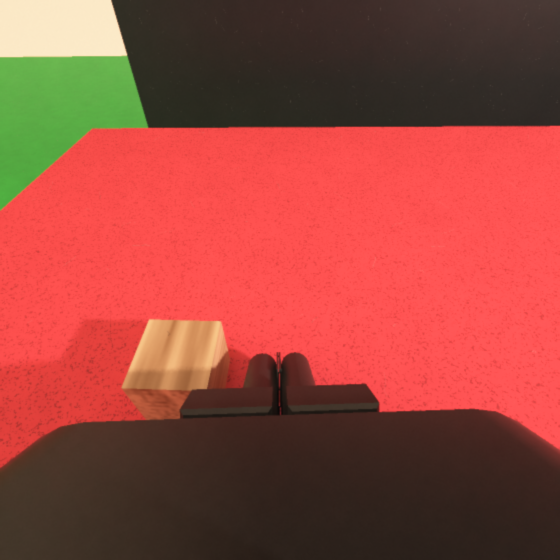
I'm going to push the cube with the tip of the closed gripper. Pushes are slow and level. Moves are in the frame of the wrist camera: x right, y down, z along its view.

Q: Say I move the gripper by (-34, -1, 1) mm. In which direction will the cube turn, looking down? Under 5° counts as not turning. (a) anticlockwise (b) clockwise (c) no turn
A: c

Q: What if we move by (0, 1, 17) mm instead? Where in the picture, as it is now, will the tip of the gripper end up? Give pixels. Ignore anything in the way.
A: (279, 370)

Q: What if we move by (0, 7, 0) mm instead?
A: (279, 394)

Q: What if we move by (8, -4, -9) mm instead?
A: (298, 376)
